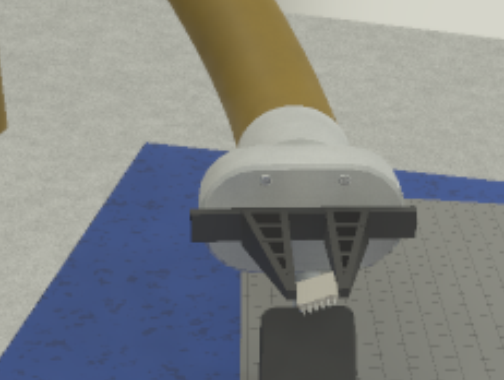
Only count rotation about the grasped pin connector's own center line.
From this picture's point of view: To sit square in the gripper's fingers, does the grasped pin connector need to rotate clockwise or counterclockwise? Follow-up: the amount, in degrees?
clockwise, 18°
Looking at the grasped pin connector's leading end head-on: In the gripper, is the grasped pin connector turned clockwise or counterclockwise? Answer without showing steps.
counterclockwise
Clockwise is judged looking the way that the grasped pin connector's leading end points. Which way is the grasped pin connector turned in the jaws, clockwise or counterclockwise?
clockwise
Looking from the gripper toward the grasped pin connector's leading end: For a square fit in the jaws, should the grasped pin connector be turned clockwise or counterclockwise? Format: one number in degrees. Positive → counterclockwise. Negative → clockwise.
18
